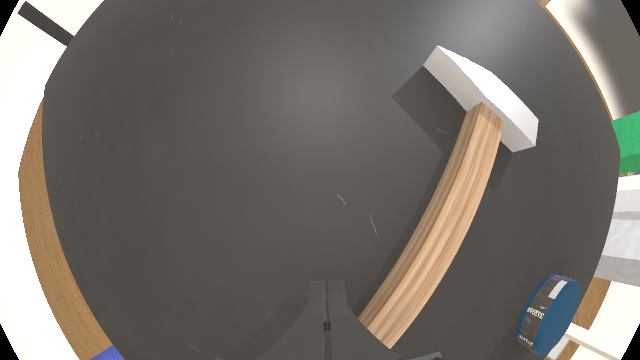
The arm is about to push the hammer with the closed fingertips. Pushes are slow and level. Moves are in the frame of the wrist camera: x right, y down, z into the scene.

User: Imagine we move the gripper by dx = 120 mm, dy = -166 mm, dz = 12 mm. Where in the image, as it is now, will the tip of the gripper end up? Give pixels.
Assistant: [468, 56]

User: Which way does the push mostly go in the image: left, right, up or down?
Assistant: up

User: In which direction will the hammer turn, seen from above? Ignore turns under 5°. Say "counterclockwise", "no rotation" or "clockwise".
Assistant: clockwise

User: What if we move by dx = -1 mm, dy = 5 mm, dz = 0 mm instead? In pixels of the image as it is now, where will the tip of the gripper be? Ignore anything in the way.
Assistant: [324, 293]

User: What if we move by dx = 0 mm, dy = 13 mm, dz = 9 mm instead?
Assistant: [325, 296]
